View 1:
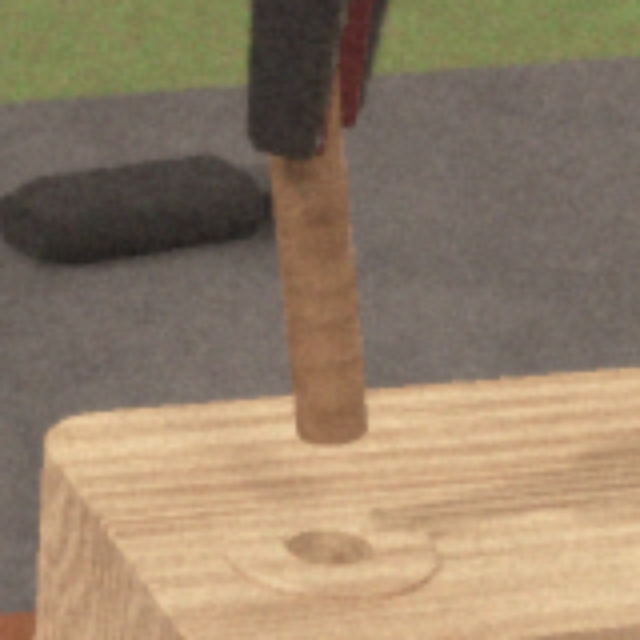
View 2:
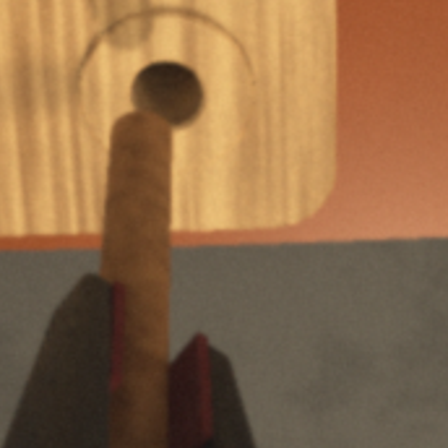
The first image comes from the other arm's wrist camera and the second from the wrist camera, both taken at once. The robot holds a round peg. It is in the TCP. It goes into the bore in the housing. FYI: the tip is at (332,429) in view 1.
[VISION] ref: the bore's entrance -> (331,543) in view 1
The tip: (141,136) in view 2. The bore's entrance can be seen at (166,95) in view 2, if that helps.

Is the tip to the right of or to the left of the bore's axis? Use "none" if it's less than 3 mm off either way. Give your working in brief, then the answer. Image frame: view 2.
Tip at (141,136), bore at (166,95)
Gap along the axis ≈ 9.6 mm
Pushed straight in, it lands at (146,94)
Its miss has a component of 20.1 px to the left
Scale that way ≈ 9.82 px/mm
Offset = 20.1 / 9.82 = 2.0 mm
=> none
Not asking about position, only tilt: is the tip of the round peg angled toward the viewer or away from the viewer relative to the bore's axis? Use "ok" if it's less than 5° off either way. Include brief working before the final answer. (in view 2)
If it were straight, the round peg would be seen about 26° from end-on
It's seen about 36° from end-on
Its tail end leans 36 - 26 = 10° away from the viewer, so its tip points toward the viewer
=> Toward
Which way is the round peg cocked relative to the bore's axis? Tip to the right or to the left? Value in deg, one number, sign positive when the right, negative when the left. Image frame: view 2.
-2
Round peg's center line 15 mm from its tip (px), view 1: (317,266)
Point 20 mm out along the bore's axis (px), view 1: (349,322)
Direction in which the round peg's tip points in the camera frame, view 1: [0.06, 0.91, 0.41]
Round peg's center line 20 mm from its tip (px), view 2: (134,274)
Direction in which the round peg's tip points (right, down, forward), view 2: [-0.04, -0.57, 0.82]
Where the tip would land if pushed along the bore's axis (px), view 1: (324,533)
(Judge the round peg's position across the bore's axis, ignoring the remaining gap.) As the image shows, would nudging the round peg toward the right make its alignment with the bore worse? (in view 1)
No
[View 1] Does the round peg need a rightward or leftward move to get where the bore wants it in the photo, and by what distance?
Rightward, 0.7 mm
